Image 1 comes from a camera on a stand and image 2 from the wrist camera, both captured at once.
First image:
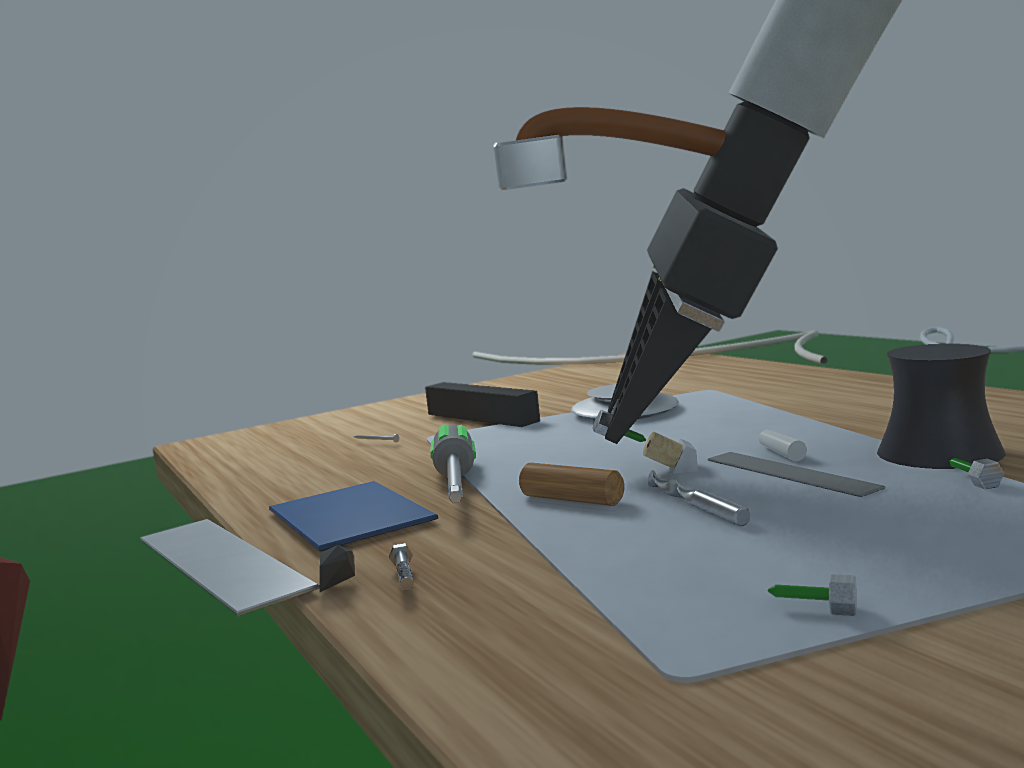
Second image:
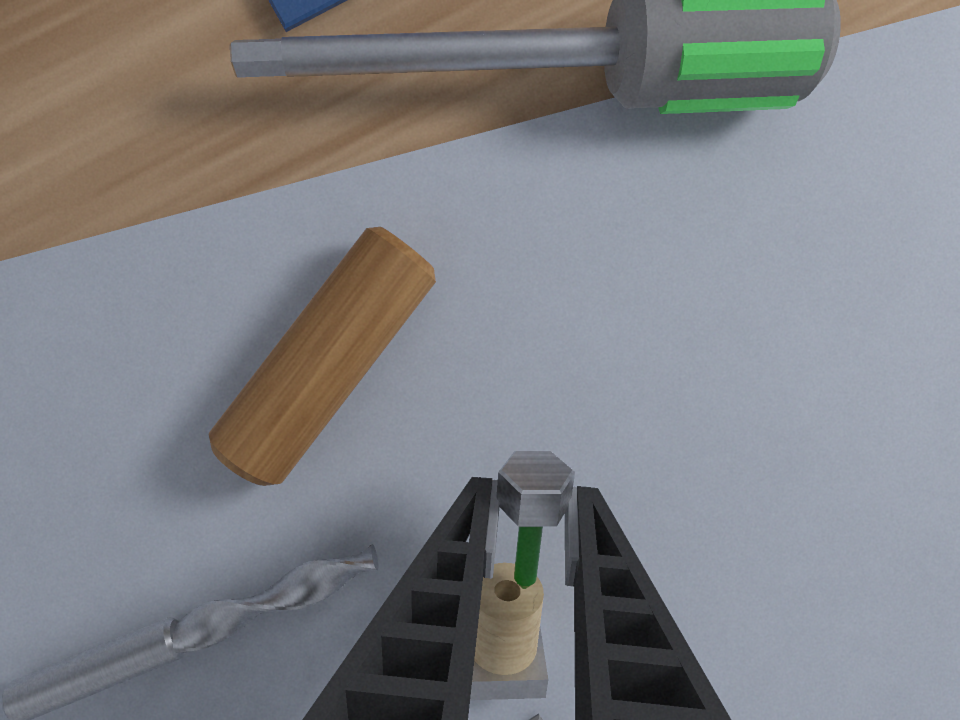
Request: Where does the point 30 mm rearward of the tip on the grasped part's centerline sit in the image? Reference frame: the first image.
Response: [596, 420]

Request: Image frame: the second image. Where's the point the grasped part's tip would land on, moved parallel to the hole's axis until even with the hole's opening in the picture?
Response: [523, 592]

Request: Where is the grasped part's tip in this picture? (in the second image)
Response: [524, 587]

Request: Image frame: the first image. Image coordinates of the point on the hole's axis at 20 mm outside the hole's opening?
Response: [616, 429]

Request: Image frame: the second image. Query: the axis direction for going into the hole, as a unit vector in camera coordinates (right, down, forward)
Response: [-0.04, 0.85, 0.53]

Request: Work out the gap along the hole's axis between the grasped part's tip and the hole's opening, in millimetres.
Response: 2 mm

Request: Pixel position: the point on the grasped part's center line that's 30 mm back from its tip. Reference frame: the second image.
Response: [537, 469]

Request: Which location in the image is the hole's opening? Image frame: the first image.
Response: [648, 443]

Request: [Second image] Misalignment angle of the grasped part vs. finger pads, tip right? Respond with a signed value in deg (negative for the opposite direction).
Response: 0

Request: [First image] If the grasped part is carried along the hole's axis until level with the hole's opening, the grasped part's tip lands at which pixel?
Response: [648, 441]

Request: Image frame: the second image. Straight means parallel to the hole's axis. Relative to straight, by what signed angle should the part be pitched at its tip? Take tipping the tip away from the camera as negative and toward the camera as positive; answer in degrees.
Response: -2°

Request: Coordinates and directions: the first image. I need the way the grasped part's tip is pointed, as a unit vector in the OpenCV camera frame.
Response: [0.92, 0.38, 0.07]

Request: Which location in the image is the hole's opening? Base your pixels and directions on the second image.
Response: [507, 590]

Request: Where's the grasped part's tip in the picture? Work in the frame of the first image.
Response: [645, 440]

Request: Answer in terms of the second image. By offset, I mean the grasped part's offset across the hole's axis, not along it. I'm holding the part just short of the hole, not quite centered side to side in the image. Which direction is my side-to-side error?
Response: Rightward.

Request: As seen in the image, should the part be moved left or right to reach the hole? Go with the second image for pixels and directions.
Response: Left

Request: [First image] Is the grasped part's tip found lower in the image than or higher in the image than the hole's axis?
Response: higher

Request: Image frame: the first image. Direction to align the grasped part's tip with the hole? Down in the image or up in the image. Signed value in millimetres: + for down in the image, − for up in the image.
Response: 1
